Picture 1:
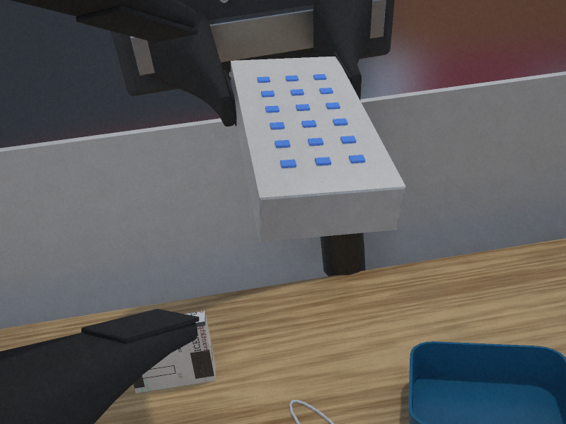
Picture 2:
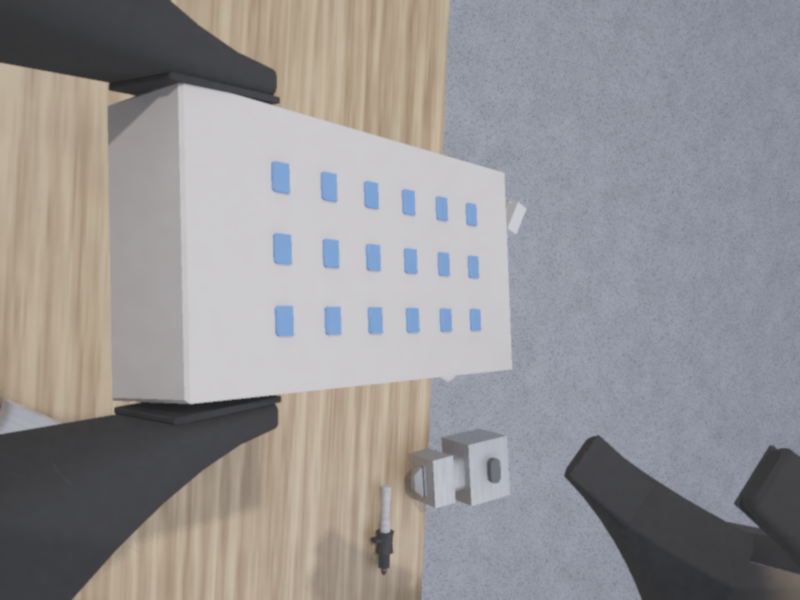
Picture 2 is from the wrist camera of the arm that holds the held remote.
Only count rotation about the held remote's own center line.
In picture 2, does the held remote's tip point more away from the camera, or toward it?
away
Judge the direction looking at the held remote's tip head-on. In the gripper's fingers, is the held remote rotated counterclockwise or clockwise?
clockwise
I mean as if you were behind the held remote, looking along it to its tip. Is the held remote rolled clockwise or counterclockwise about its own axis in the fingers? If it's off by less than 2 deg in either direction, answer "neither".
counterclockwise
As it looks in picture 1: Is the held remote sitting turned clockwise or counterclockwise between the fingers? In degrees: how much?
clockwise, 5 deg
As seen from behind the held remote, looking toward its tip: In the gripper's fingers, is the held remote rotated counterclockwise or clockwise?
counterclockwise
